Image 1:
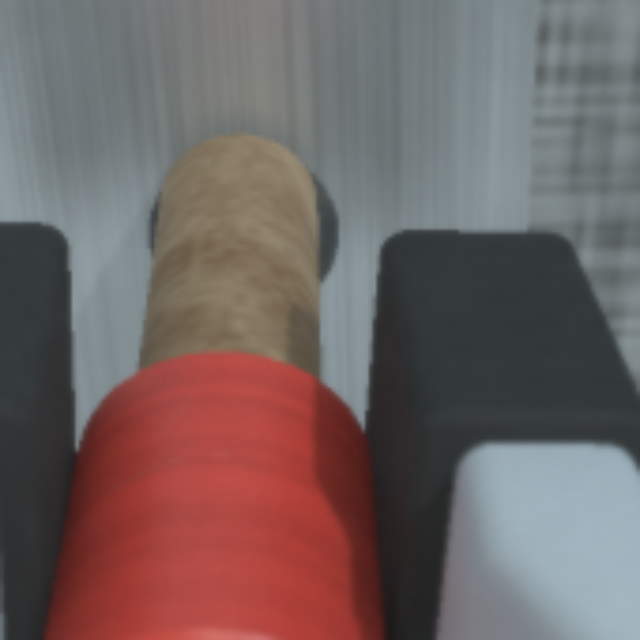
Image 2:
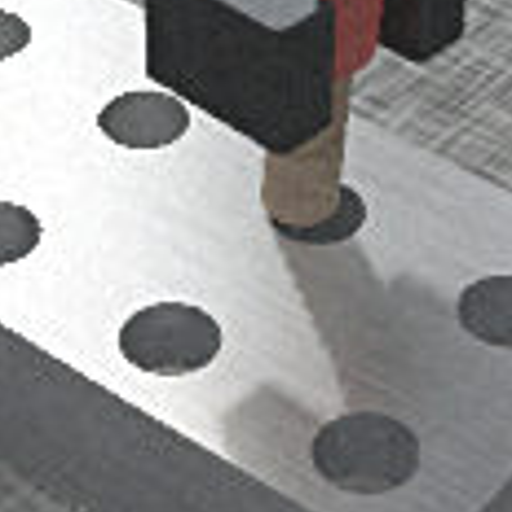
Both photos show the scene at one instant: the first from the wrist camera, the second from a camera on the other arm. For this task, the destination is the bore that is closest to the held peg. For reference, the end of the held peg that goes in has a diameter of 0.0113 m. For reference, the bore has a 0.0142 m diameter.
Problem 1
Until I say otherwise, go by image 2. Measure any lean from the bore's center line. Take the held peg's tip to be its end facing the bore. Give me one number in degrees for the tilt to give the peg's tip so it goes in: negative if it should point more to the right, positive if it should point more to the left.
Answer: -3°
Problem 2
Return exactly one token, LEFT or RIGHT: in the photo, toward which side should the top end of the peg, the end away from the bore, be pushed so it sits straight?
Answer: LEFT
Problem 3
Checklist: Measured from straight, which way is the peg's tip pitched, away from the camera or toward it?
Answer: The tip is pitched 4° away from the camera.
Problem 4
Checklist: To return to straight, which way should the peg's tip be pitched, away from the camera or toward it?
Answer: The tip should be pitched 4° toward the camera.
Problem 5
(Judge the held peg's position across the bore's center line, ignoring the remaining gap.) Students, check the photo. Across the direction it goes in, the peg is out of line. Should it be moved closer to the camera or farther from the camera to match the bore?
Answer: Closer
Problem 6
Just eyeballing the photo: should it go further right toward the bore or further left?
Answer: It should go further right.
